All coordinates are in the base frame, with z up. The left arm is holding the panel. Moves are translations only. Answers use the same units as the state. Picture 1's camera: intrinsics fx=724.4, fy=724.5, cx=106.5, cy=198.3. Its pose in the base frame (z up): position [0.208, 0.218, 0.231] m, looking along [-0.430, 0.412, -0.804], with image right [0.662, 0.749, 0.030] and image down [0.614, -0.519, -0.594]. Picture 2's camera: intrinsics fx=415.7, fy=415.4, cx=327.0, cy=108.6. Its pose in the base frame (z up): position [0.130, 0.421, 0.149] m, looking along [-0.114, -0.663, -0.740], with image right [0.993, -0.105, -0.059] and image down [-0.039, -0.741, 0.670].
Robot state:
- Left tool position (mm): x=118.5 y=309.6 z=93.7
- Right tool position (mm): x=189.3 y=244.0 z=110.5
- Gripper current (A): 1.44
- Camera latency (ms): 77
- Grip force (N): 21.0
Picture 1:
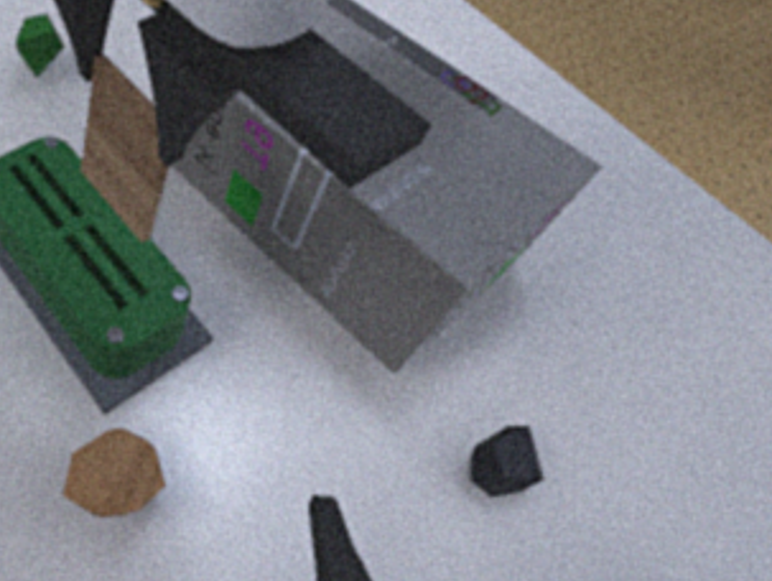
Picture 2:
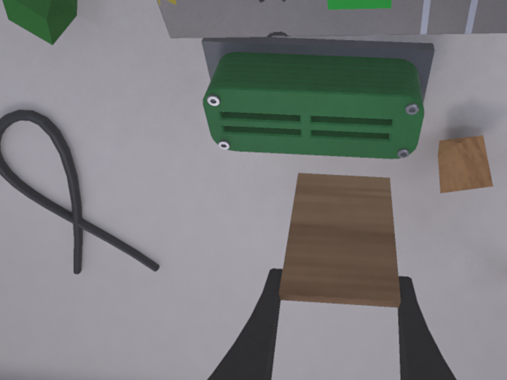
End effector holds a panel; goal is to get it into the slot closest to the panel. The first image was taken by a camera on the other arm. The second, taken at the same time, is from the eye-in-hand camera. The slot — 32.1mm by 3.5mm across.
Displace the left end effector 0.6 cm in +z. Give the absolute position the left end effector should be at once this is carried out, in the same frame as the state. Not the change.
x=118.5 y=309.6 z=99.7

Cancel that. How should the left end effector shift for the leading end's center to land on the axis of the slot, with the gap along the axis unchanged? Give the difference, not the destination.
x=2.2 y=-0.1 z=0.0
